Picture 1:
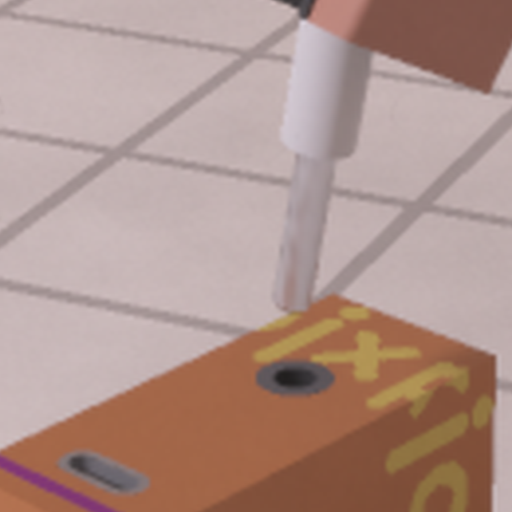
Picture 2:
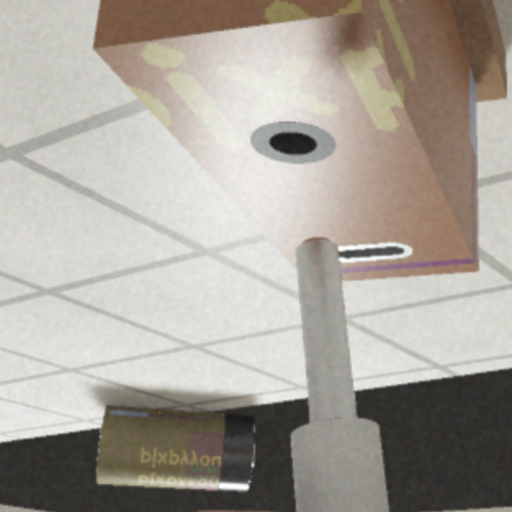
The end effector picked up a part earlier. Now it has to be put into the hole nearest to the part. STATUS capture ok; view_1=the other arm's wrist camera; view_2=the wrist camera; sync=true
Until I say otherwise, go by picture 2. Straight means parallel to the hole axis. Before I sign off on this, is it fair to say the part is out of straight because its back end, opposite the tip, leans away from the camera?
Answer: No

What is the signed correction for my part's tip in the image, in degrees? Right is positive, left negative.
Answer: 8°

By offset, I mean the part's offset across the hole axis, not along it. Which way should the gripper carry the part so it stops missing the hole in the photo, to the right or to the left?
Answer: It should carry it to the left.

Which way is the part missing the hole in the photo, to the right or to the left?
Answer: It's missing it to the right.

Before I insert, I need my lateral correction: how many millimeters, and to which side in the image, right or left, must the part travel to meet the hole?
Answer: 2.7 mm, left

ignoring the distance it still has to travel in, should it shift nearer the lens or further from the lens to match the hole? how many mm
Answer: nearer the lens, 2.0 mm
